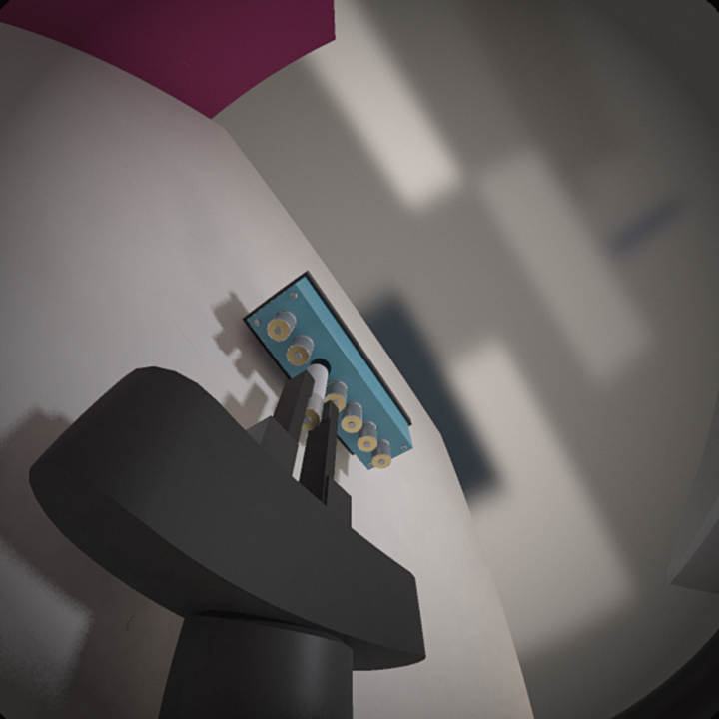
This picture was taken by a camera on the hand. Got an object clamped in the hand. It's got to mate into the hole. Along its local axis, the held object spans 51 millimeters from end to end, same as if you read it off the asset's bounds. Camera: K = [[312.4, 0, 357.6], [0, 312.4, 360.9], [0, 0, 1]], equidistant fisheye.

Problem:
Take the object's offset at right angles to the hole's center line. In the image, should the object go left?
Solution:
No
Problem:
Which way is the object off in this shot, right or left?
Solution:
It's off to the left.
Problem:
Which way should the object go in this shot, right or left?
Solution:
It should go right.
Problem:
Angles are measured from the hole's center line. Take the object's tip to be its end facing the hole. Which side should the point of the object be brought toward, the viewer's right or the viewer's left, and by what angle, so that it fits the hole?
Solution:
The viewer's right, 2°
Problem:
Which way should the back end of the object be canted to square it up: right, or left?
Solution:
It should be canted left.
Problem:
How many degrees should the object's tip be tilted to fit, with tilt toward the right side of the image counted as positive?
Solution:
2°
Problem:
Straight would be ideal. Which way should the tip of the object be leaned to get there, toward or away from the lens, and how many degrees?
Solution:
Away from the lens, 2°
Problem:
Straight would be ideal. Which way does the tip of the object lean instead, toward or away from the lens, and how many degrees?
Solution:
Toward the lens, 2°
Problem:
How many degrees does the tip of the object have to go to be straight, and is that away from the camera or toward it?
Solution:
2°, away from the camera
